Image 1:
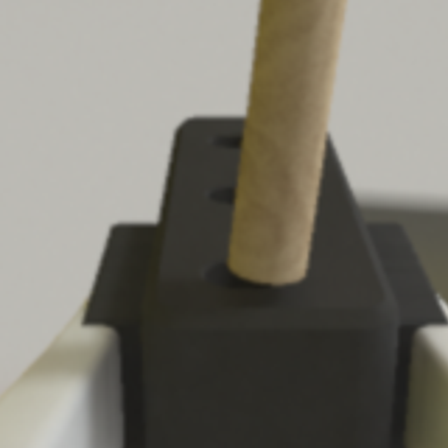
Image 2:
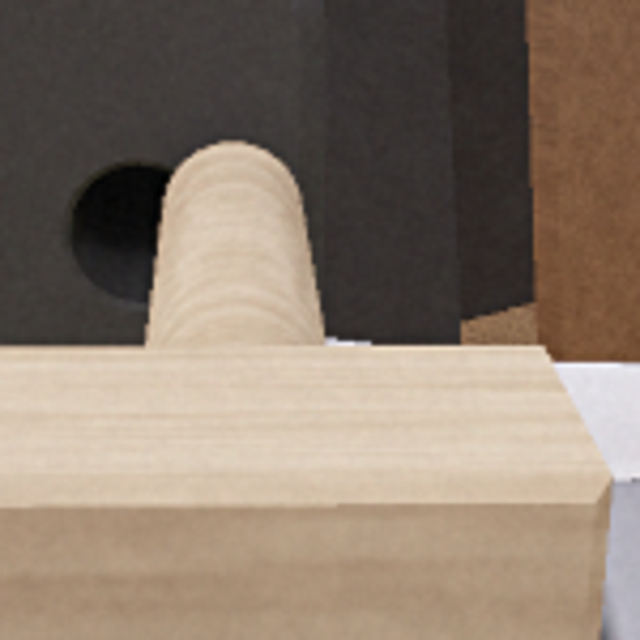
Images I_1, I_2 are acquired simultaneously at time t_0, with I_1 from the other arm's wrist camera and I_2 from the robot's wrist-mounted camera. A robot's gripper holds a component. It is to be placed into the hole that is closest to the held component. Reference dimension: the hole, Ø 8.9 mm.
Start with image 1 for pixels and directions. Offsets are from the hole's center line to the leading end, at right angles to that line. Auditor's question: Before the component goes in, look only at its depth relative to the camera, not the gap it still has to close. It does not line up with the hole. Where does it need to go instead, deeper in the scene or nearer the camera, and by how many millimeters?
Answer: Deeper in the scene, 6 mm

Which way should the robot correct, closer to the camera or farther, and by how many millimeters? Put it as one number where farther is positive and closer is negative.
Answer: +6 mm

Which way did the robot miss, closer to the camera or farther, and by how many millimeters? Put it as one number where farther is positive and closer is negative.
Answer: -6 mm

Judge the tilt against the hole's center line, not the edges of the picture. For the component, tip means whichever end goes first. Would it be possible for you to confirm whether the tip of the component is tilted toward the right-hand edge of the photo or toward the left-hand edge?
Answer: It is tilted toward the left-hand edge.

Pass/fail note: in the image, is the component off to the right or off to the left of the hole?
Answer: Off to the right
